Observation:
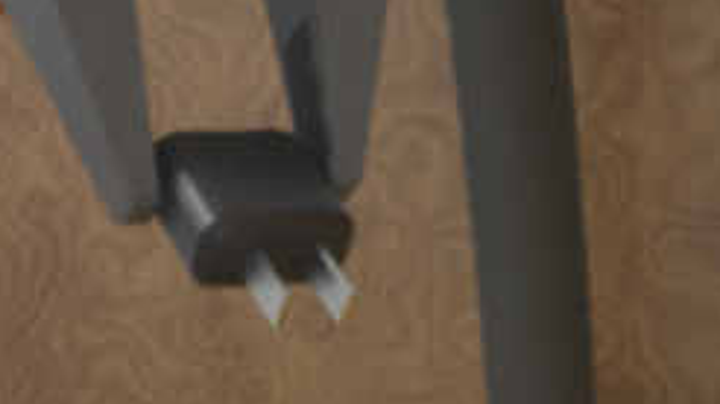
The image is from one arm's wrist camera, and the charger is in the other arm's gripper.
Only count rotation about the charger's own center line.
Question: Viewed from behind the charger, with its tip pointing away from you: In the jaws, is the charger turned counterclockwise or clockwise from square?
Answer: Counterclockwise
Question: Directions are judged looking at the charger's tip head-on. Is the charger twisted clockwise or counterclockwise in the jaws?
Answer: Clockwise
